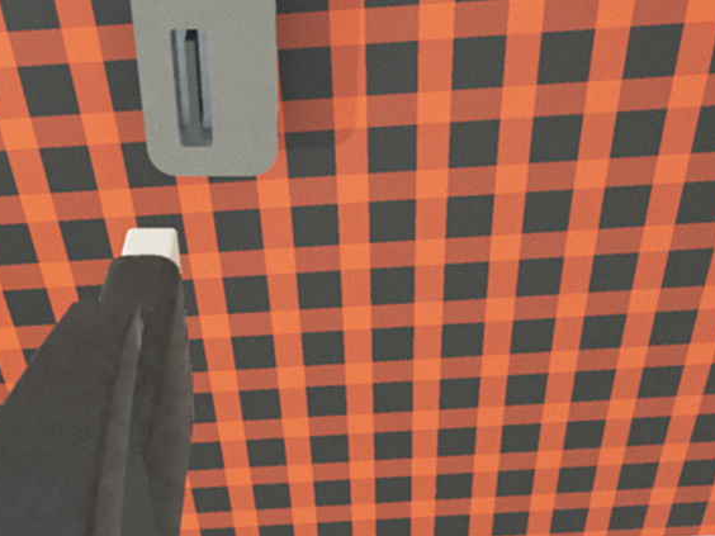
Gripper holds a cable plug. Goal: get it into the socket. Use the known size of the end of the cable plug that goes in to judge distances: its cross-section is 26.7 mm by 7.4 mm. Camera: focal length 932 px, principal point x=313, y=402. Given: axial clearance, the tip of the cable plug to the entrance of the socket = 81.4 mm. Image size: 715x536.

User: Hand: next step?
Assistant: Shift the cable plug 1.7 mm to the left and 1.3 mm nearer to the camera. Then push it straight in.

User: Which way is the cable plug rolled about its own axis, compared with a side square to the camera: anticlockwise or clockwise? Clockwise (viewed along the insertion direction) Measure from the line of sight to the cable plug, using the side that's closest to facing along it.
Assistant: Anticlockwise

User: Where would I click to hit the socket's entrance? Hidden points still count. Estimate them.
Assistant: x=192, y=90

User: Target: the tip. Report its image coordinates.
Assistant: x=161, y=301

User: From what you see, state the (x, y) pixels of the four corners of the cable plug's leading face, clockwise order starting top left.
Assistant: x=127, y=228, x=176, y=227, x=191, y=366, x=148, y=366

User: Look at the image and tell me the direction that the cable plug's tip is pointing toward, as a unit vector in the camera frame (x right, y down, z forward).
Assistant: [-0.02, -0.65, 0.76]

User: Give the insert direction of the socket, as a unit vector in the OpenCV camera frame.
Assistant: [-0.02, -0.65, 0.76]

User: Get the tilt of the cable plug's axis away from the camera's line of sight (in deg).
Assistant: 35.3

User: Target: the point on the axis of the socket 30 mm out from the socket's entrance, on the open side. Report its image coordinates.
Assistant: x=180, y=149

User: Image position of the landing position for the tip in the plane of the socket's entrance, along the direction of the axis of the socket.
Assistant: x=198, y=97

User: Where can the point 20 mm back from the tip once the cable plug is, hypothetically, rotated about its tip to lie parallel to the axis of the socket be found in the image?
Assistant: x=147, y=379
